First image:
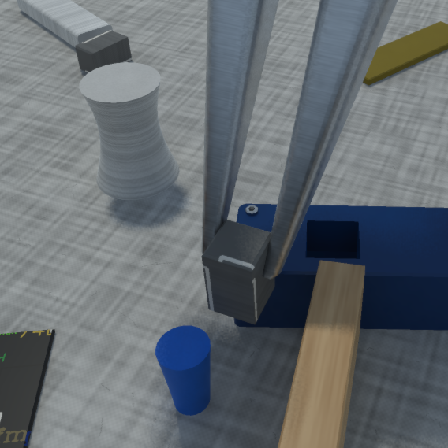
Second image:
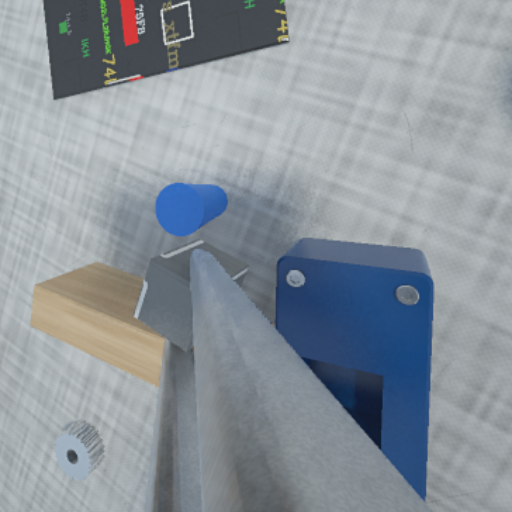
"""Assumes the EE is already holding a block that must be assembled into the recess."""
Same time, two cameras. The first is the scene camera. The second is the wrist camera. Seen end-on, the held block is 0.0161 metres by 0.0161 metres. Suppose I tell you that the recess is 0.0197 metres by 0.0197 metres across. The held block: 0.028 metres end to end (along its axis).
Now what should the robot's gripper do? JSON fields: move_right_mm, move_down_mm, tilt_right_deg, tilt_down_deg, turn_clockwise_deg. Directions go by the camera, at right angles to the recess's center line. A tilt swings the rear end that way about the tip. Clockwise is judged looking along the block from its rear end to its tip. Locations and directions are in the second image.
{"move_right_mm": 32.9, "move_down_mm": 30.0, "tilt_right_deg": 4, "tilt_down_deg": -1, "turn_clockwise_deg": -19}

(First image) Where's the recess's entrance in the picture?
(332,239)

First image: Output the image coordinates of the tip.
(242,299)

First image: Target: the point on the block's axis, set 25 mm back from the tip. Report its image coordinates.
(238,248)

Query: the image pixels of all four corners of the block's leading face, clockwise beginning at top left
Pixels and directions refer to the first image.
(232,277), (271,289), (253,323), (212,309)

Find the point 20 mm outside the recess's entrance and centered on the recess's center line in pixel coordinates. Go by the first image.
(334,198)

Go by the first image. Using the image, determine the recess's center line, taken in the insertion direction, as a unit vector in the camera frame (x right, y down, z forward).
[-0.03, 0.79, 0.61]

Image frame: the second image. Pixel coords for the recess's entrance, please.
(339,402)

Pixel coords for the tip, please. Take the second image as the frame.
(215,275)

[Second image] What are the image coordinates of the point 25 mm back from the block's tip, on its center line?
(172,302)

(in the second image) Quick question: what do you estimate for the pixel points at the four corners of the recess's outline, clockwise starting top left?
(300,356), (383,375), (380,452), (299,427)

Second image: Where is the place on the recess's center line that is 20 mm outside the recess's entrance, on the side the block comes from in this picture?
(329,448)

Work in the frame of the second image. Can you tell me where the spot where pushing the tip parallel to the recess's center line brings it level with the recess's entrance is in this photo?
(220,272)

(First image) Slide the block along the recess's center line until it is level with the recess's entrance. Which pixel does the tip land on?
(243,307)
